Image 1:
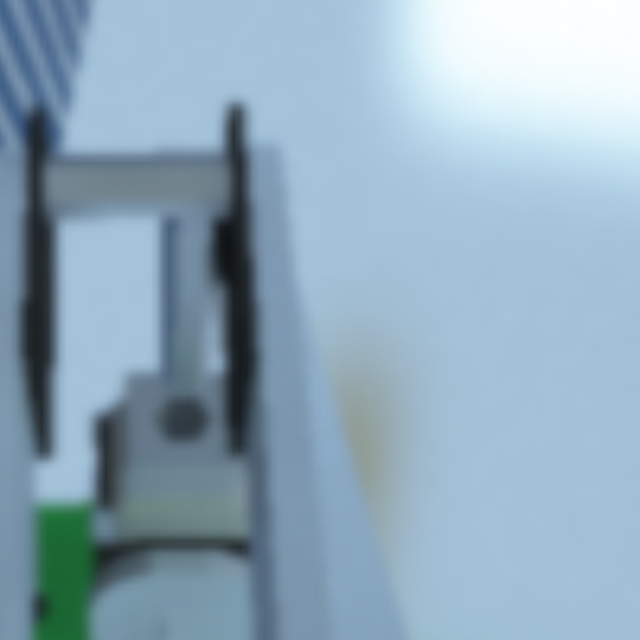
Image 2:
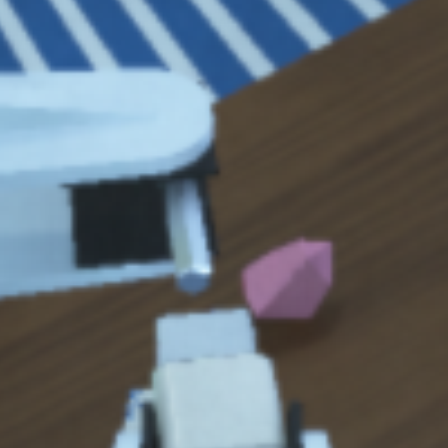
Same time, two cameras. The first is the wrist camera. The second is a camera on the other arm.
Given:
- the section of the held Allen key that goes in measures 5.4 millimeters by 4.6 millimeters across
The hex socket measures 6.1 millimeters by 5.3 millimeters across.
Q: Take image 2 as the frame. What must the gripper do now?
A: It's lined up and straight, so push it straight in.
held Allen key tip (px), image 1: (185, 371)
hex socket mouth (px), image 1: (183, 419)
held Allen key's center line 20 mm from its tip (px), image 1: (190, 270)
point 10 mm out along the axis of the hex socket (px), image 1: (185, 377)
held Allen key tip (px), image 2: (194, 281)
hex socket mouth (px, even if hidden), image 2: (203, 343)
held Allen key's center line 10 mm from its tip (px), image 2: (185, 229)
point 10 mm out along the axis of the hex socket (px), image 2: (193, 287)
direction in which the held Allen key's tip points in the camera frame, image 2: [0.13, 0.84, -0.53]
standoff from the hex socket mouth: 11 mm
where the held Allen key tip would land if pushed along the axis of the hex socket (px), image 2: (204, 343)
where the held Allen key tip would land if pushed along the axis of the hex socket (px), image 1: (183, 417)
